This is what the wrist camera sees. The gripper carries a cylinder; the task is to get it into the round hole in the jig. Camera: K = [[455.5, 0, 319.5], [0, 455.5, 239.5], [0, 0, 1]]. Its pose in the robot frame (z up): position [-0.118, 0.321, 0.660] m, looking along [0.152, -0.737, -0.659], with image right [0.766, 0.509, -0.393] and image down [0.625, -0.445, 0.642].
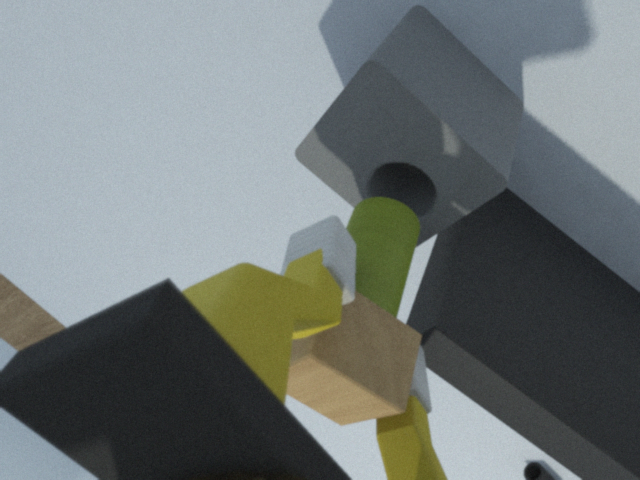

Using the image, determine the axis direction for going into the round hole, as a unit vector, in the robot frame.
[0.00, 0.00, -1.00]
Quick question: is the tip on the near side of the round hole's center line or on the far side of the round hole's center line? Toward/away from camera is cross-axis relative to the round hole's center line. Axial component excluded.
far side
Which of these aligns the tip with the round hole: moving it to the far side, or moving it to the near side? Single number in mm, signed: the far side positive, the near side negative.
-5.0
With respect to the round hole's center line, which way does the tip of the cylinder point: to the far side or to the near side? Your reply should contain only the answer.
near side
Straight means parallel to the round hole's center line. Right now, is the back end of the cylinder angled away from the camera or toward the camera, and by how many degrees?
Away from the camera, 4 degrees
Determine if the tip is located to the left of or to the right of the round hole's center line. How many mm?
0.4 mm left
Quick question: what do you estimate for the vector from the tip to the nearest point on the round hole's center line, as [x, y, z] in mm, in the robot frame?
[-1.4, 4.8, 0.0]
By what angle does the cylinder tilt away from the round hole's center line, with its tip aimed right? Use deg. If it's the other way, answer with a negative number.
-5
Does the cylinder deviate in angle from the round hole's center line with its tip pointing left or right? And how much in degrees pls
5° left
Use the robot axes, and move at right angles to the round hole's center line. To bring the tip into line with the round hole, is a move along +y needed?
yes
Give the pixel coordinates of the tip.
(385, 223)
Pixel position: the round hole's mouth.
(401, 193)
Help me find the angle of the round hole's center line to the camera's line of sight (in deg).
39
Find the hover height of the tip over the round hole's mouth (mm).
9.4
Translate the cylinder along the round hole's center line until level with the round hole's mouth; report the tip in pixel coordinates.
(394, 204)
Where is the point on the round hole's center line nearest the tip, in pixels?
(392, 212)
